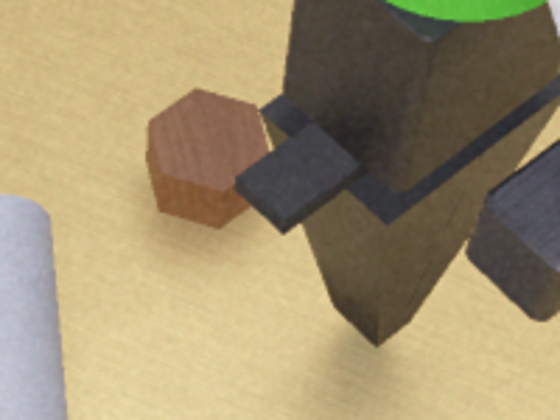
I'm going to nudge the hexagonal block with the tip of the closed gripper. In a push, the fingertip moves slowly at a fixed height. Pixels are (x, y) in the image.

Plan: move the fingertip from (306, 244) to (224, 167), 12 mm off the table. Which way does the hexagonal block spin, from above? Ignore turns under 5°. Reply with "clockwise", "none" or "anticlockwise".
none
